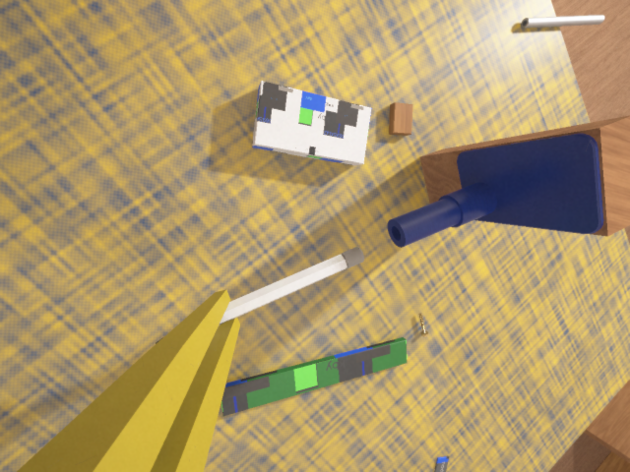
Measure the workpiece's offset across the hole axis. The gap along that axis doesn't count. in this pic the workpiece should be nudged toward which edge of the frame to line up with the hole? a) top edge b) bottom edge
a
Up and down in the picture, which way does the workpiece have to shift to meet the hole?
Up
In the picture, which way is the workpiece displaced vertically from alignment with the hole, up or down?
Down
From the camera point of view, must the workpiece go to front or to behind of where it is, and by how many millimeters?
To behind, 10.5 mm
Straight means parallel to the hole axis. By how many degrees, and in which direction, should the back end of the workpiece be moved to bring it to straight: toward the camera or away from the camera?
2°, toward the camera
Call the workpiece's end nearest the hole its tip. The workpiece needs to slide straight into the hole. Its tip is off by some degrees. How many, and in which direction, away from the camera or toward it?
2 degrees, toward the camera.
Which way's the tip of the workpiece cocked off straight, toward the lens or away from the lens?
Toward
